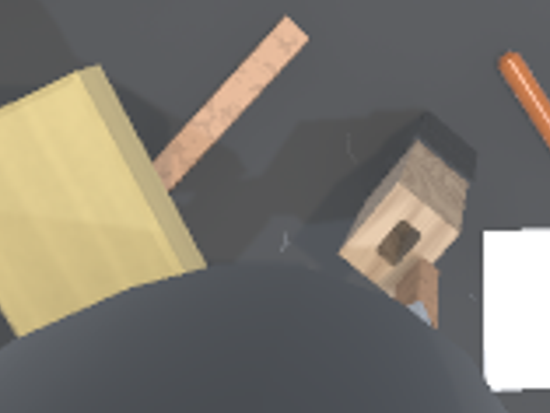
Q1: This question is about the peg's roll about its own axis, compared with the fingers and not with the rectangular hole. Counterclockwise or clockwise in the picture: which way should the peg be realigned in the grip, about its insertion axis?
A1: clockwise
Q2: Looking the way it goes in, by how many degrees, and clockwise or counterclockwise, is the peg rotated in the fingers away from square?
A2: It's rotated 25° counterclockwise away from square.
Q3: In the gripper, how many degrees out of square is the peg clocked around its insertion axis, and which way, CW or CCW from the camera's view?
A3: 25° CCW
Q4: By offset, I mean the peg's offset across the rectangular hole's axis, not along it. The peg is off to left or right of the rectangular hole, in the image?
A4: Right
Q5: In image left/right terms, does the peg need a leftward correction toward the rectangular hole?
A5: Yes
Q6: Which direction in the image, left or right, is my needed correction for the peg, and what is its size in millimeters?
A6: Left, 6.5 mm
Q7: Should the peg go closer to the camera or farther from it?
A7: Closer
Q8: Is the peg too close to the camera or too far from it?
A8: Too far
